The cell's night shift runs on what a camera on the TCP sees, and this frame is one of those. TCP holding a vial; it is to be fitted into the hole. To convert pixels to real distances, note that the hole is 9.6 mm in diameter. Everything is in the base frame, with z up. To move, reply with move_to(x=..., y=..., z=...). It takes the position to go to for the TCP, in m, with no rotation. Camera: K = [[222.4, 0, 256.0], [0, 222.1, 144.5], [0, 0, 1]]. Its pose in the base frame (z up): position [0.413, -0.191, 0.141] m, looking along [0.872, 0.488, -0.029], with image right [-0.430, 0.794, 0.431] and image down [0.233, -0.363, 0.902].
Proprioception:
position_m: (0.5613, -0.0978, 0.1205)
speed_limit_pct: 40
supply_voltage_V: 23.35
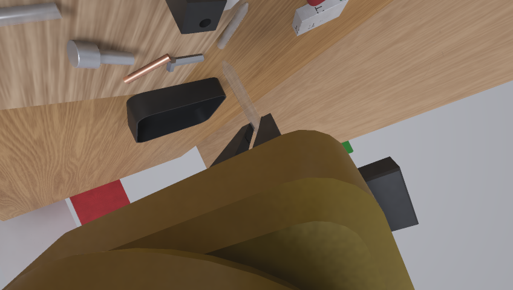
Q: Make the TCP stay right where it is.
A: move_to(x=0.5613, y=-0.0978, z=0.1205)
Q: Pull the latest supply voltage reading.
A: 23.35 V
